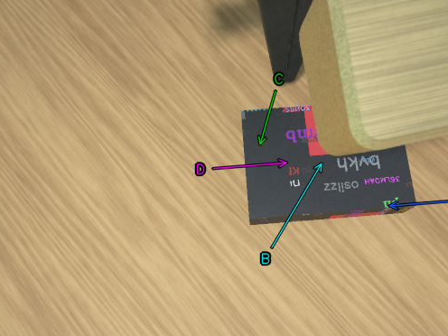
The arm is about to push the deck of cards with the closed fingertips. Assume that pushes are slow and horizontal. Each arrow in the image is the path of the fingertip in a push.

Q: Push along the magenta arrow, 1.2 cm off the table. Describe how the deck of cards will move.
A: It slides along with almost no turn.
